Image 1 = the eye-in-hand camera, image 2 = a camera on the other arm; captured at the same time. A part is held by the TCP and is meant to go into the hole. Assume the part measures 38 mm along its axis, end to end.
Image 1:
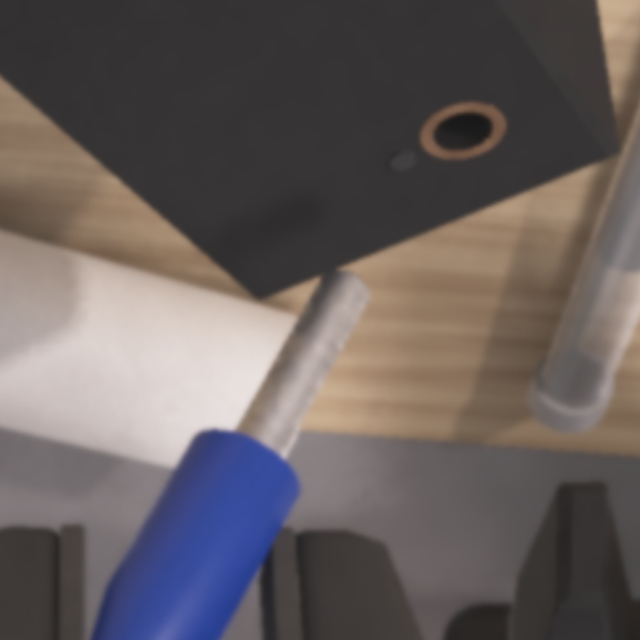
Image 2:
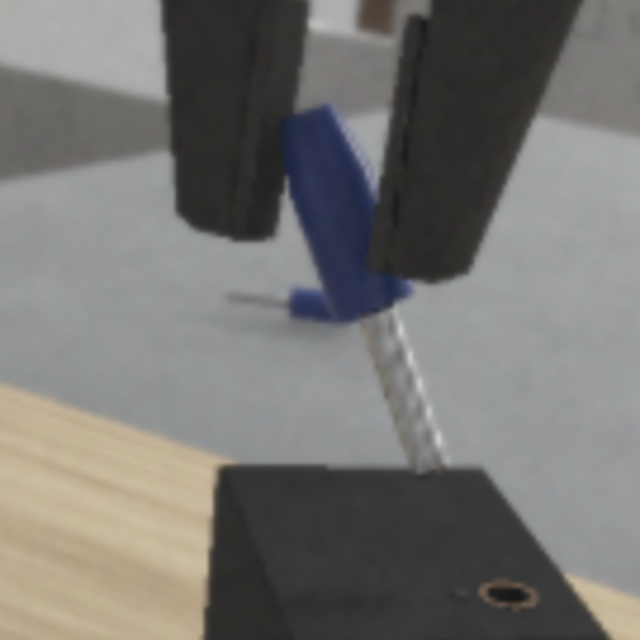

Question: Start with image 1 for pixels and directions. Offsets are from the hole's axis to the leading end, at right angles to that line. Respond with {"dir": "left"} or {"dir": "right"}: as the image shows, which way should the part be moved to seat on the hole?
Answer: {"dir": "right"}
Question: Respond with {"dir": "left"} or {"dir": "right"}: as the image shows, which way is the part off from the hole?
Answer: {"dir": "left"}
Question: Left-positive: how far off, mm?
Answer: 9.5 mm
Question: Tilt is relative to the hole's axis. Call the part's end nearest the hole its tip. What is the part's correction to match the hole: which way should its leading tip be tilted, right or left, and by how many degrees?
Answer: Left, 27 degrees
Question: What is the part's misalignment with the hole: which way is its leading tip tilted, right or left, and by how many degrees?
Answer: Right, 27 degrees
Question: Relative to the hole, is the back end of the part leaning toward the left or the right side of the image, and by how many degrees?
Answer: Toward the left side, 27 degrees
